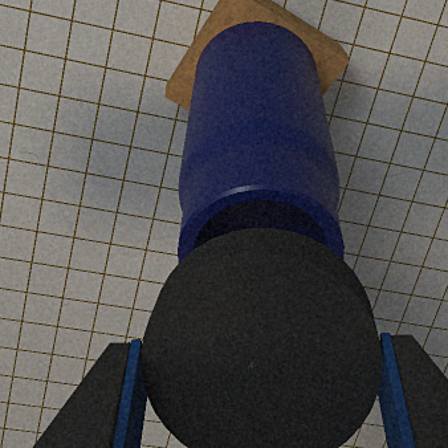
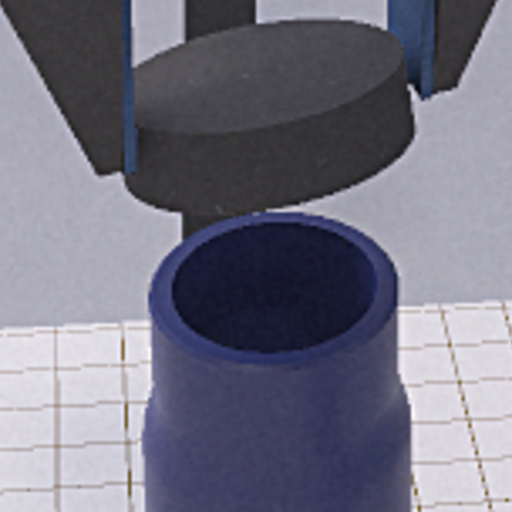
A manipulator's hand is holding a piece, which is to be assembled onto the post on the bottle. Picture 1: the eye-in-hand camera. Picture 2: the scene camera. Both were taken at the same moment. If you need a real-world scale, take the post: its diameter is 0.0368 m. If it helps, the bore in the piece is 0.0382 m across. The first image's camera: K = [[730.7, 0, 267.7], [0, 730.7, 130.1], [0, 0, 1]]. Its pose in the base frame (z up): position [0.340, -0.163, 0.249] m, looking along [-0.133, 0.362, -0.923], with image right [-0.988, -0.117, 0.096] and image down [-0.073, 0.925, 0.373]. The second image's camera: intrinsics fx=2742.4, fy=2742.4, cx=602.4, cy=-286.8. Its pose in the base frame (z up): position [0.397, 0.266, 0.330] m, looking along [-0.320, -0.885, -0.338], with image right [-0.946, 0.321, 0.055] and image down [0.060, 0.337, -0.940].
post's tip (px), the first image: [261, 257]
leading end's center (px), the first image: [263, 332]
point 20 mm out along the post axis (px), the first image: [262, 321]
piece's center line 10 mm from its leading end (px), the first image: [261, 359]
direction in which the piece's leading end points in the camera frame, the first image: [0.03, -0.21, 0.98]
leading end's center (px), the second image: [270, 152]
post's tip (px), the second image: [274, 285]
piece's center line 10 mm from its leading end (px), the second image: [259, 87]
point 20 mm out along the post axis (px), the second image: [272, 175]
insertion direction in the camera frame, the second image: [-0.04, 0.89, 0.45]
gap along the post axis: 23.6 mm
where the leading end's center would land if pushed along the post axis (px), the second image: [273, 283]
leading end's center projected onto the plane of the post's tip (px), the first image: [261, 255]
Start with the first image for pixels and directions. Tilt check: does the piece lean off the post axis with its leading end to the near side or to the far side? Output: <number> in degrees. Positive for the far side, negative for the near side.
15.9
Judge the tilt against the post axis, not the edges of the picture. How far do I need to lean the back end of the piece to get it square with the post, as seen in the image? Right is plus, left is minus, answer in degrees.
2.7°
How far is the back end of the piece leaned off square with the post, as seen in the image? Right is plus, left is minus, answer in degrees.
-2.7°
